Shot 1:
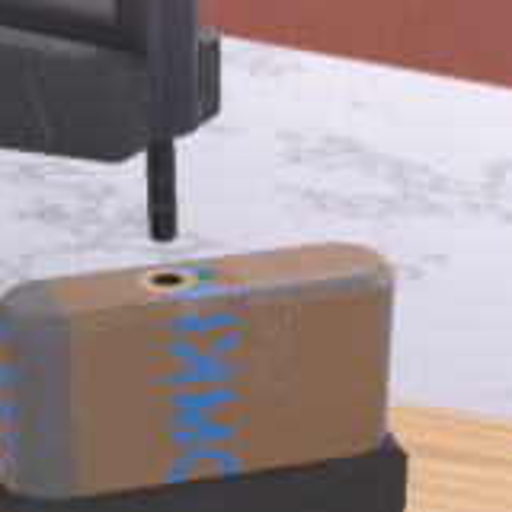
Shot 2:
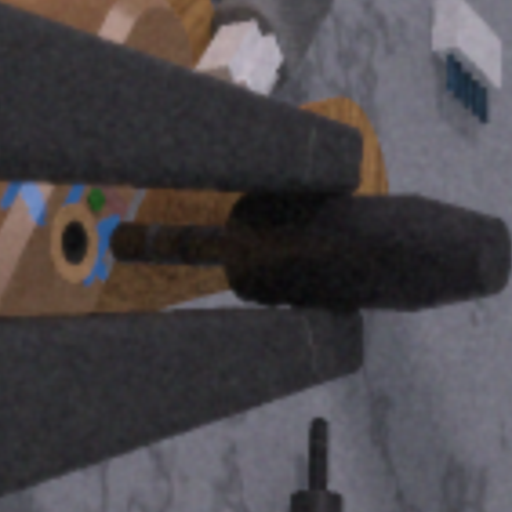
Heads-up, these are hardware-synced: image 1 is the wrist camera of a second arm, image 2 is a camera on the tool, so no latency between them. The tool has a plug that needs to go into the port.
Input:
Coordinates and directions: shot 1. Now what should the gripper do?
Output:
It's lined up and straight, so slide it straight in.
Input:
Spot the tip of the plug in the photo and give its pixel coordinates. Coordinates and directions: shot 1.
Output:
[163, 239]
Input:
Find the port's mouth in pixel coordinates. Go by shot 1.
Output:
[167, 280]
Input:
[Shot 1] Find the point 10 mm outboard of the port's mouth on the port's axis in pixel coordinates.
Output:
[166, 201]
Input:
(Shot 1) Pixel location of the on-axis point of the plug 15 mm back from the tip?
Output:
[159, 118]
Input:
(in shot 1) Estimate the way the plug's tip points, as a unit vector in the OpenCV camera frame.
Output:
[0.07, 0.85, 0.52]
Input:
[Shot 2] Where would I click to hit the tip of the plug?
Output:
[117, 242]
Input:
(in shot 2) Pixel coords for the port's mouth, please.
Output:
[74, 242]
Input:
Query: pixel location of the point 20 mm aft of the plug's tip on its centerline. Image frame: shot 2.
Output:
[314, 249]
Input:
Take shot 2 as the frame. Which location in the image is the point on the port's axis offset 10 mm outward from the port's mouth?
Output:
[167, 242]
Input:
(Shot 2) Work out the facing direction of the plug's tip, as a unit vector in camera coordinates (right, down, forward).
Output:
[-0.93, -0.01, 0.38]
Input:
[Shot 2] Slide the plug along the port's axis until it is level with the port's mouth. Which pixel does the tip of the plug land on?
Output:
[70, 242]
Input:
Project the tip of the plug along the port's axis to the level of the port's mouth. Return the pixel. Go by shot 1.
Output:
[163, 279]
